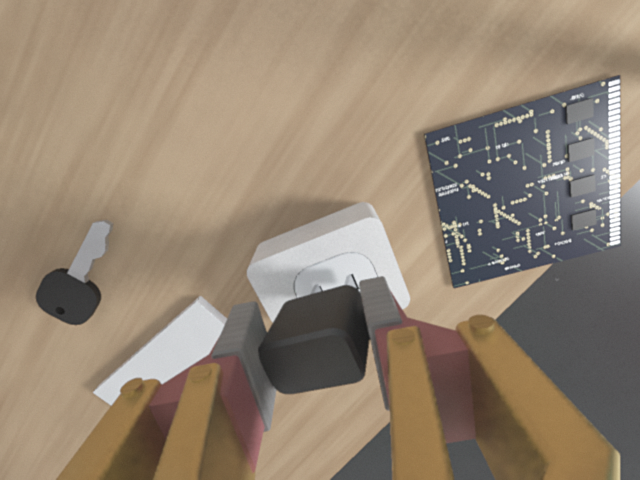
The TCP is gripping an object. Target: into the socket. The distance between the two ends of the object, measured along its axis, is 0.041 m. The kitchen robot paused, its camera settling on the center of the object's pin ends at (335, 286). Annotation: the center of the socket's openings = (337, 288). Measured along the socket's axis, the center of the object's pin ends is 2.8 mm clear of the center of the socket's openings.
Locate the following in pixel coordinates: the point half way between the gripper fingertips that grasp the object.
(317, 328)
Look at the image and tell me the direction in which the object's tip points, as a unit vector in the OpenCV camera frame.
[0.21, -0.37, 0.91]
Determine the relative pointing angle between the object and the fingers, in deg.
12°
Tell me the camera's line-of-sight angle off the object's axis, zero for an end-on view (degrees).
31°
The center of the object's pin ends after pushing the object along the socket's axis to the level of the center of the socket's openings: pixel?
(335, 283)
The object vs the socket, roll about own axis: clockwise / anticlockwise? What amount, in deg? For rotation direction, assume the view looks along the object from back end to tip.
anticlockwise, 1°
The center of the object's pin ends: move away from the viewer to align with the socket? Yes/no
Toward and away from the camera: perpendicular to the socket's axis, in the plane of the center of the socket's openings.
yes
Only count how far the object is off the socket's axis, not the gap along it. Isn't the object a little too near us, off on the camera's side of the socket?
Yes
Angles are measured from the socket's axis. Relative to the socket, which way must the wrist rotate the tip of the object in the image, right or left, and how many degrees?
Left, 12 degrees
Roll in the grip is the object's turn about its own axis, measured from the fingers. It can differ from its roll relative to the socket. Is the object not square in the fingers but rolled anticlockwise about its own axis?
yes
